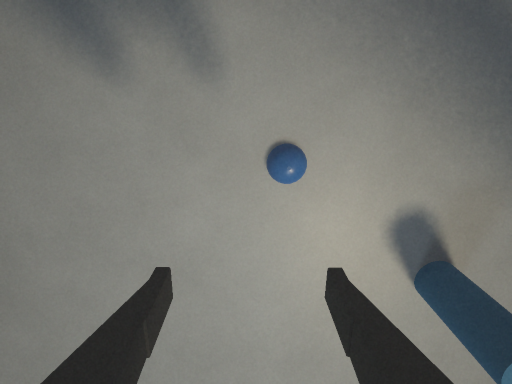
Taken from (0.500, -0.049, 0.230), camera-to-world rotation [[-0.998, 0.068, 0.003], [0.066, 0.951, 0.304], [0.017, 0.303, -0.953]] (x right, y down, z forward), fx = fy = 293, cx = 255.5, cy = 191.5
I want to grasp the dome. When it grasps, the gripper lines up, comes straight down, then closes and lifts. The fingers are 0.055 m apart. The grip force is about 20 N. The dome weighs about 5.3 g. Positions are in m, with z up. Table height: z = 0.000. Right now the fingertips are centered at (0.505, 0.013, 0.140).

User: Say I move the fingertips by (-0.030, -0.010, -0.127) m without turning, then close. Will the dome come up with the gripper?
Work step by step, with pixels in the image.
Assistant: Open fingertips: (251, 168) and (324, 169)
Their height above the table: 0.013 m
Way in: clear.
The fingers overlap it by 0.003 m from their tips.
They meet a corner or a slope.
That's too steep for friction to hold.
Answer: No.
